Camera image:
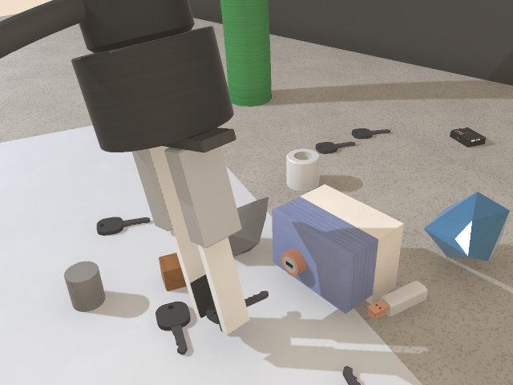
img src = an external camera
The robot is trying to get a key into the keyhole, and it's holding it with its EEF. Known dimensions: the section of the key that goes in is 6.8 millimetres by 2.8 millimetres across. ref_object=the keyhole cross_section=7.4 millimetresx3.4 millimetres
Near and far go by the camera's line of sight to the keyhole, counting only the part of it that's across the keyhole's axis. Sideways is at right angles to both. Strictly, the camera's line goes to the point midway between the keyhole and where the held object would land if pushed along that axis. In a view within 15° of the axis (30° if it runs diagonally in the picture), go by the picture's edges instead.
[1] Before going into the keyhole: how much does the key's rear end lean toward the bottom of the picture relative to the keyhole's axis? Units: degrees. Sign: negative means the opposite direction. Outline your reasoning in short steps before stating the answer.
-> Tip at (267, 293)
30 mm back along its center line: (232, 308)
If it were straight, that would be at (233, 313)
The difference has a component of 4.7 px toward the top of the picture
At about 1.54 px/mm, that's 4.7 / 1.54 = 3.1 mm
Its rear end leans asin(3.1 / 30) = 6° that way, so its tip points toward the bottom of the picture
=> -6
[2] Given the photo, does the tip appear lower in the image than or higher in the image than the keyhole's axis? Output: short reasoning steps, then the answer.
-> Tip at (267, 293), keyhole at (289, 264)
Gap along the axis ≈ 22.1 mm
Pushed straight in, it lands at (290, 279)
Its miss has a component of 13.0 px toward the bottom of the picture
Scale that way ≈ 1.42 px/mm
Offset = 13.0 / 1.42 = 9.2 mm
=> Lower
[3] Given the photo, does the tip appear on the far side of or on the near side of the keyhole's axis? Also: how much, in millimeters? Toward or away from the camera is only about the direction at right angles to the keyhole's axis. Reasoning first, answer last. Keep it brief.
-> Tip at (267, 293), keyhole at (289, 264)
Gap along the axis ≈ 22.1 mm
Pushed straight in, it lands at (290, 279)
Its miss has a component of 6.0 px to the far side
Scale that way ≈ 0.73 px/mm
Offset = 6.0 / 0.73 = 8.2 mm
=> 8.2 mm to the far side
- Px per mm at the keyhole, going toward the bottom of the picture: 1.4
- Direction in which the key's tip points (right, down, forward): [0.79, -0.22, 0.57]
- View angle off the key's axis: 58°
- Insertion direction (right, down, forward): [0.77, -0.34, 0.54]
